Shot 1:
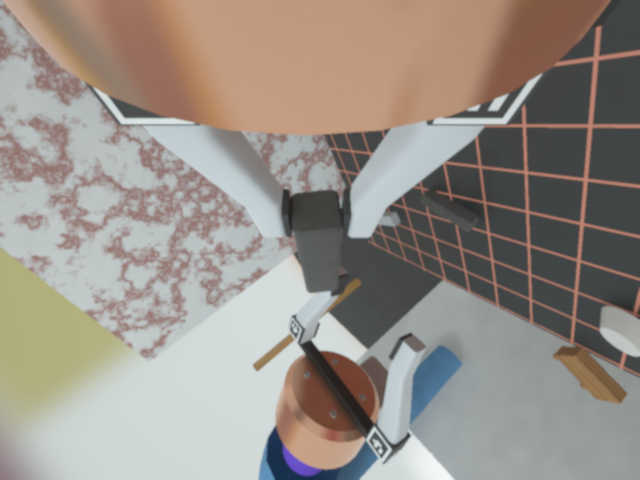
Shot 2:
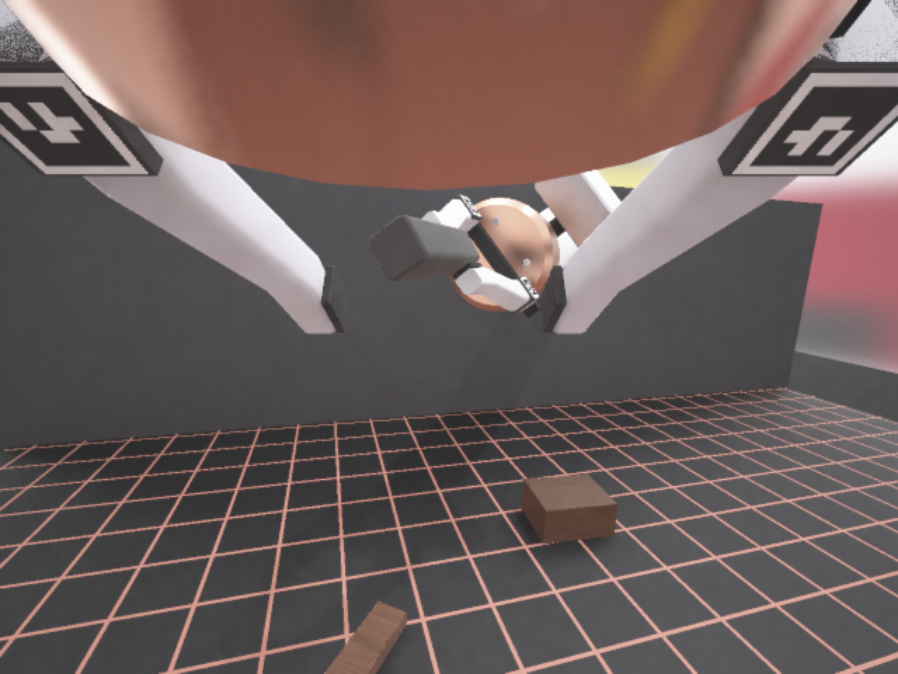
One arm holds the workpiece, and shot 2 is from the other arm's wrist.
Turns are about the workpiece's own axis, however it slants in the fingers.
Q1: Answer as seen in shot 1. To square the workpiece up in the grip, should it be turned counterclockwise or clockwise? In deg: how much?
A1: 6 deg clockwise

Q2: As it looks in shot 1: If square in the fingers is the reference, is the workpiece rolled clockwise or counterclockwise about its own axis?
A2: Counterclockwise
